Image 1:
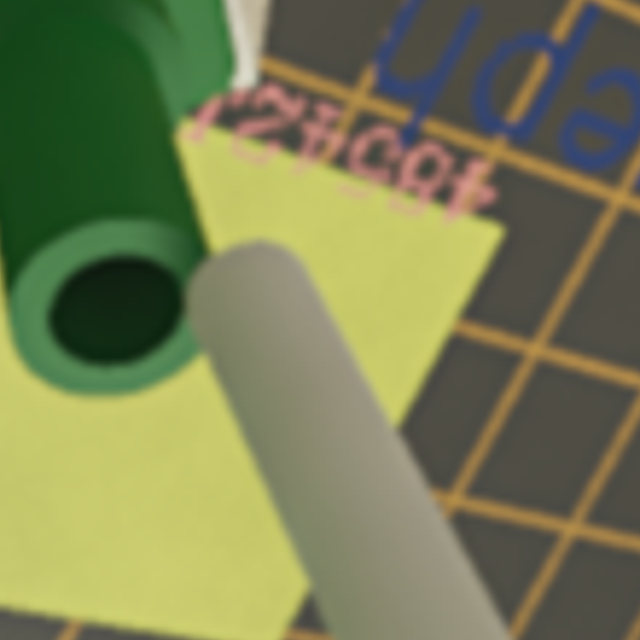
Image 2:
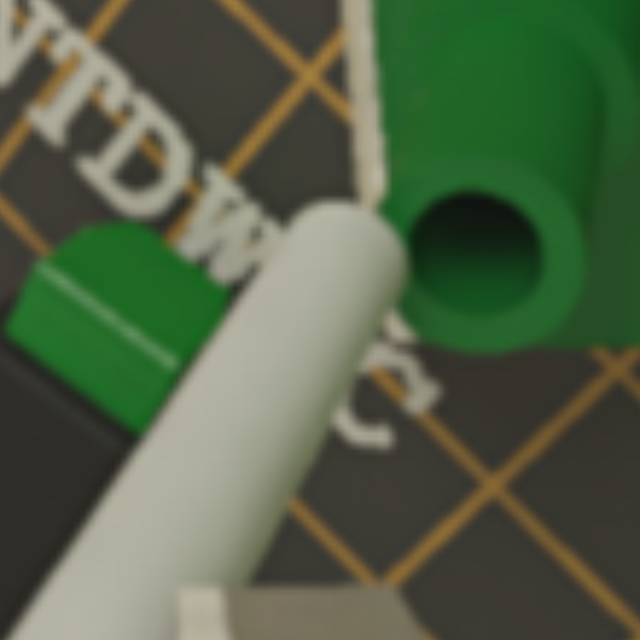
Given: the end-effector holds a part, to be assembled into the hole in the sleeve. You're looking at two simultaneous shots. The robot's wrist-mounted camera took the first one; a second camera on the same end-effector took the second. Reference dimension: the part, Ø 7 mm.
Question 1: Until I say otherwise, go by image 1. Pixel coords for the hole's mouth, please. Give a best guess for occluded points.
(116, 311)

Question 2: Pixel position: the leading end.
(247, 294)

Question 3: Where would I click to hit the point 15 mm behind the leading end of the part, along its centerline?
(329, 458)

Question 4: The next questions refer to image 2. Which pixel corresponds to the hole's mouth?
(475, 253)

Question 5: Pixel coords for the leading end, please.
(343, 262)

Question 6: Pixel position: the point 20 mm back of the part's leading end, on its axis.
(241, 430)

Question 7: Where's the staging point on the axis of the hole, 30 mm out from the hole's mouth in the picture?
(405, 535)

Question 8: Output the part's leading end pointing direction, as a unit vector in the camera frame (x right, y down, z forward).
[0.37, -0.26, 0.89]

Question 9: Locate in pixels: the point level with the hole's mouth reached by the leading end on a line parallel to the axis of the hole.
(347, 250)

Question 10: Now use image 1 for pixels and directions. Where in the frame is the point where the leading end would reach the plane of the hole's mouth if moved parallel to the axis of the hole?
(242, 278)

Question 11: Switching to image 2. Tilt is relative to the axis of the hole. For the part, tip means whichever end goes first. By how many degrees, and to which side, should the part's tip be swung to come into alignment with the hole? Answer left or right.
5 degrees, left

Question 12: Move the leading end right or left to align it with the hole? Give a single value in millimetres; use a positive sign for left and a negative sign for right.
-6.7

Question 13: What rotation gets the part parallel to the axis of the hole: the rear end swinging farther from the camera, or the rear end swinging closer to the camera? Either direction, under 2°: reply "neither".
neither

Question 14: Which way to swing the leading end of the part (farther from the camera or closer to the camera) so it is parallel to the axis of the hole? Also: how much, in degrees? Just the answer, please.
2° farther

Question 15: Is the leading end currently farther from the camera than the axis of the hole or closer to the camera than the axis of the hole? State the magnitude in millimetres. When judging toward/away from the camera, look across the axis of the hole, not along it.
2.3 mm farther

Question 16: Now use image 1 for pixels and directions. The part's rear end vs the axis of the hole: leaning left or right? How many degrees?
5° right

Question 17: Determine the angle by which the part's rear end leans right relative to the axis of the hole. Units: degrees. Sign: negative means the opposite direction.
5
